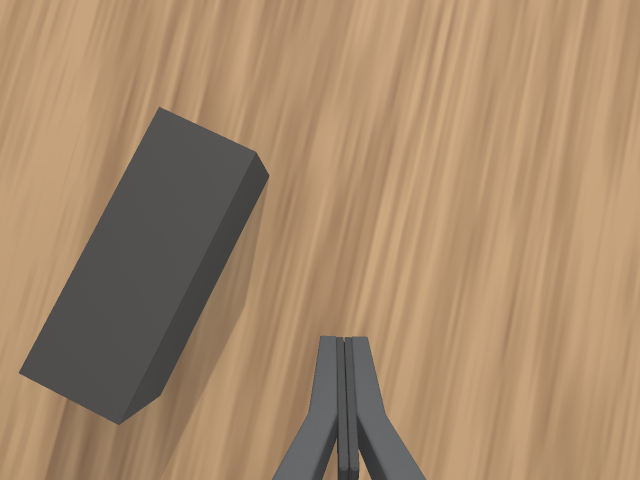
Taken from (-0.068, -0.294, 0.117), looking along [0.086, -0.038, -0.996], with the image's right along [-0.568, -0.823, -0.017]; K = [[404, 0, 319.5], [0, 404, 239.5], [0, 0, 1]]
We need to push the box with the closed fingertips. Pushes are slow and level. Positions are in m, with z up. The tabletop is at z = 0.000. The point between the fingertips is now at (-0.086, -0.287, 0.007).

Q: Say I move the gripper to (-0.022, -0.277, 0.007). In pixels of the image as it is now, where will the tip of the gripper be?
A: (182, 176)

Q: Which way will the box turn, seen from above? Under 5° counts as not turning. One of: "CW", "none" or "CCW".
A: CCW

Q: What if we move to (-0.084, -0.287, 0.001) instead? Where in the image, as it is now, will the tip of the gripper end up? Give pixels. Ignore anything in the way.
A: (337, 337)

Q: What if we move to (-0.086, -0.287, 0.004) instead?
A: (342, 347)

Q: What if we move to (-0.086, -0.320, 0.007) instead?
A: (443, 278)
